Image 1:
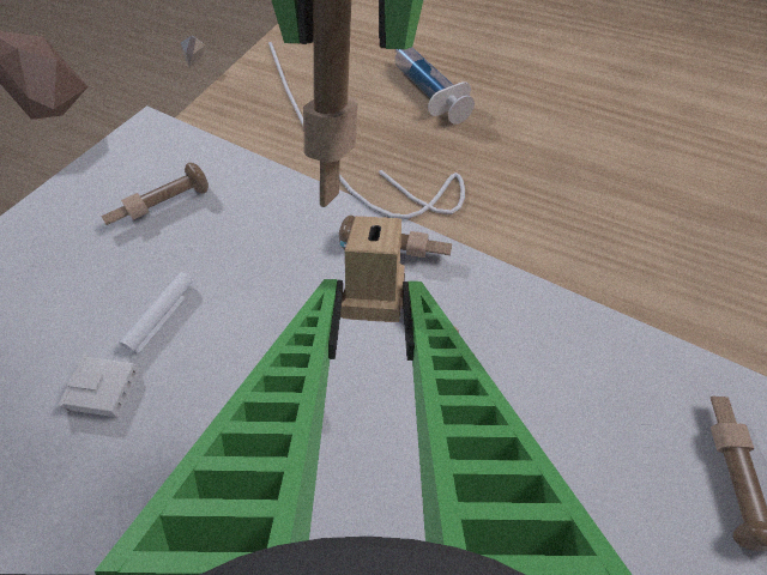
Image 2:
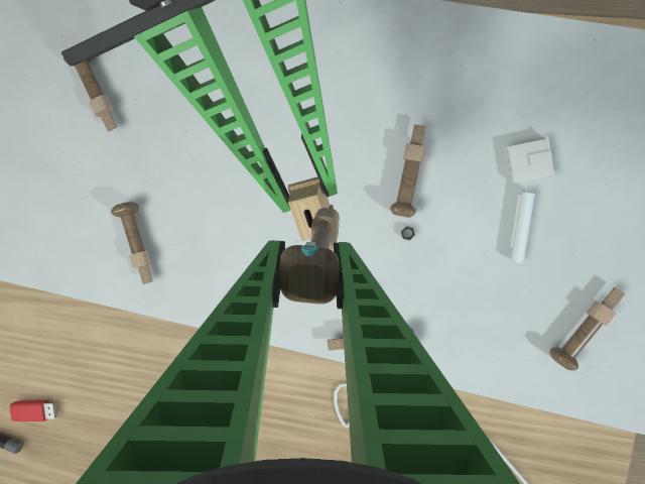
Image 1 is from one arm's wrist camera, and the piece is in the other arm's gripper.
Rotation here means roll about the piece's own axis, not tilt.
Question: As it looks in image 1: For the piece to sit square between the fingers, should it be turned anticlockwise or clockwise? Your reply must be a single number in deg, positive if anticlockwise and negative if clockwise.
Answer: 1
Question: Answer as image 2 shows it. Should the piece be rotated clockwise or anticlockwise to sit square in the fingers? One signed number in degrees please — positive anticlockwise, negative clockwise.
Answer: 1
